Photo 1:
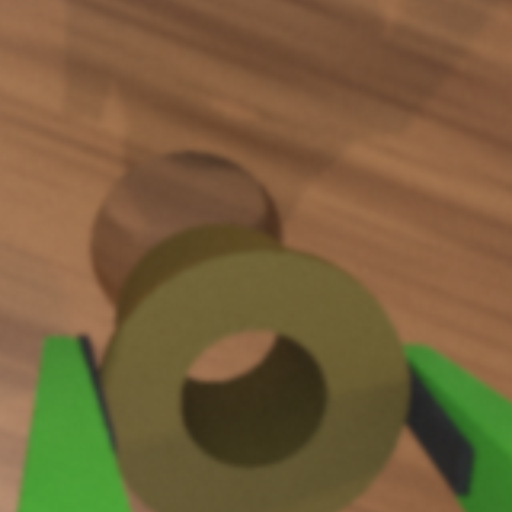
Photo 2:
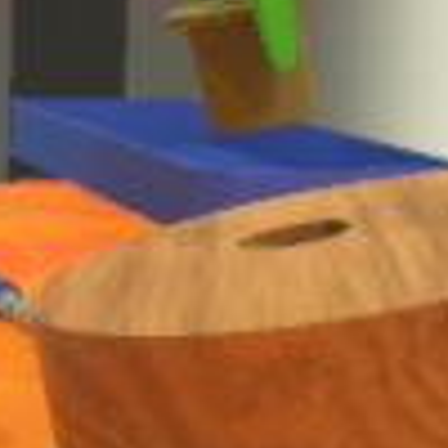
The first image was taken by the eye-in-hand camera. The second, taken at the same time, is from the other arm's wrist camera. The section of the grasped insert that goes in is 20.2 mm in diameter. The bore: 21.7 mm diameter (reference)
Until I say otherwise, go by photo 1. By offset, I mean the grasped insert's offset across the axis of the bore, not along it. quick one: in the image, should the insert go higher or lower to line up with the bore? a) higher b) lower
a
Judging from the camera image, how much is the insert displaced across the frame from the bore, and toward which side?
1 mm toward the right
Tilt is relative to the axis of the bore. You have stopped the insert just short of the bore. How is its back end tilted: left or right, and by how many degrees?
Right, 3°
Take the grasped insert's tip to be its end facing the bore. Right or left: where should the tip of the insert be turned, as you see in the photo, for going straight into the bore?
right
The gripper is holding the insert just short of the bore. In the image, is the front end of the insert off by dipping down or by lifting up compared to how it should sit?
up
